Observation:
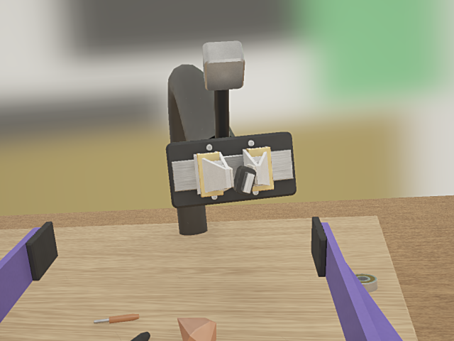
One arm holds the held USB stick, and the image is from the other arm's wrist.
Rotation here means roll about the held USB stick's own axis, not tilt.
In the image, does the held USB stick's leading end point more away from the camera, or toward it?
Toward

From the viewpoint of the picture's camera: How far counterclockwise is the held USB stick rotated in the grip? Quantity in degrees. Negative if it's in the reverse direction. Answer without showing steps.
-20

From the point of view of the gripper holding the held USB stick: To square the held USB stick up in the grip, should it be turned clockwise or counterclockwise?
Clockwise
